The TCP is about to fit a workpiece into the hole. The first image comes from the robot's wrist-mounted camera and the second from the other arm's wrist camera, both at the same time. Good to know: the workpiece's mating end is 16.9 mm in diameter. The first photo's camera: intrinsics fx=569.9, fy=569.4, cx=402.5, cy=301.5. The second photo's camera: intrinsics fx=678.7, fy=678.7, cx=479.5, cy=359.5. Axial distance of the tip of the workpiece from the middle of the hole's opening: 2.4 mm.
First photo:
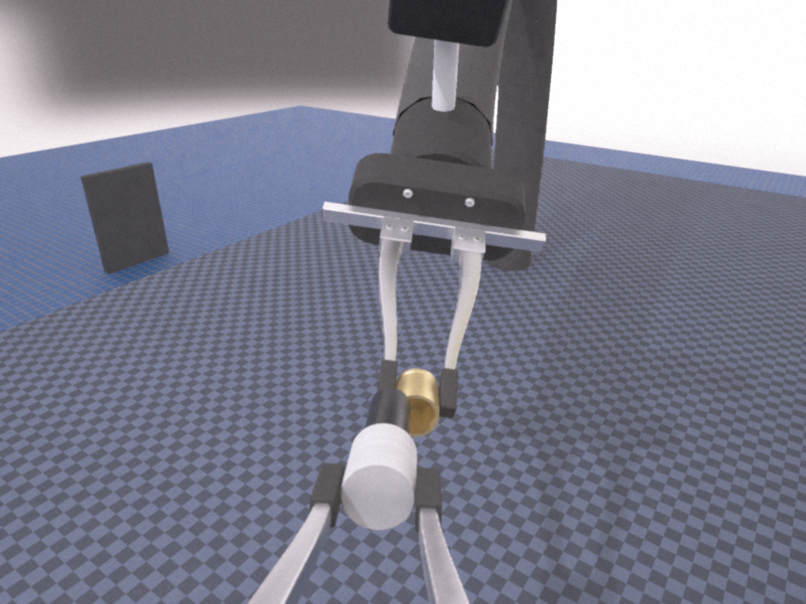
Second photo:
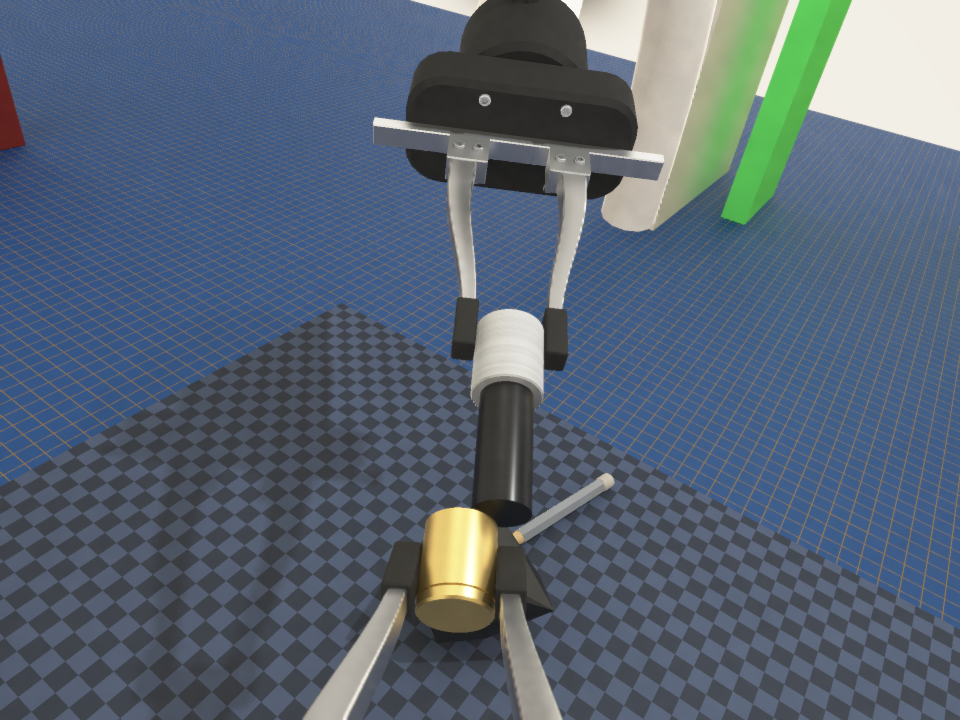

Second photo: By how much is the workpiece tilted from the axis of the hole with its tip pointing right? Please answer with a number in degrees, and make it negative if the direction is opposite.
-1
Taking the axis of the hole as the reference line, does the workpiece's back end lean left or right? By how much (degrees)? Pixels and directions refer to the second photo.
1 degree right
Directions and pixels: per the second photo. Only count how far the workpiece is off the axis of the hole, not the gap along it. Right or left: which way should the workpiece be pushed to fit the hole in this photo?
It should be pushed to the left.
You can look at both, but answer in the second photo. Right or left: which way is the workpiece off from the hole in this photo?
It's off to the right.
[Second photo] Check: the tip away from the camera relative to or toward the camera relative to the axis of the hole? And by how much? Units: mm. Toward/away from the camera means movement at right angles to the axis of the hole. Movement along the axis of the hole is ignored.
4.6 mm toward
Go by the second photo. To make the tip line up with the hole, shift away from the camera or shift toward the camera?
away
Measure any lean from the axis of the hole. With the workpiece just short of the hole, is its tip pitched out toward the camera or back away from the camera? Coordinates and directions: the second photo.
Back away from the camera
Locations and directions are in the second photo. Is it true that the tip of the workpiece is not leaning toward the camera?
Yes
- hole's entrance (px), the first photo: [415, 416]
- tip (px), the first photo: [390, 406]
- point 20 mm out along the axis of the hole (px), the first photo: [414, 443]
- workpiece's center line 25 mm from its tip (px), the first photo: [386, 434]
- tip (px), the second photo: [501, 513]
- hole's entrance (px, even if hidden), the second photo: [461, 528]
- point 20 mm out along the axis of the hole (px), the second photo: [466, 469]
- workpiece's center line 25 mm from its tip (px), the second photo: [505, 436]
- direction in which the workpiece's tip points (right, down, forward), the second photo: [-0.06, 0.77, -0.63]
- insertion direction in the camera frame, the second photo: [-0.05, 0.70, -0.71]
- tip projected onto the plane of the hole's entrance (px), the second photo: [501, 521]
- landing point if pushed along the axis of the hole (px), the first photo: [390, 403]
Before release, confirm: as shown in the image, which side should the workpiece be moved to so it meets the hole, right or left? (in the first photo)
Right
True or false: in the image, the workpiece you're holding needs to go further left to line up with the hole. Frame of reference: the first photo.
False
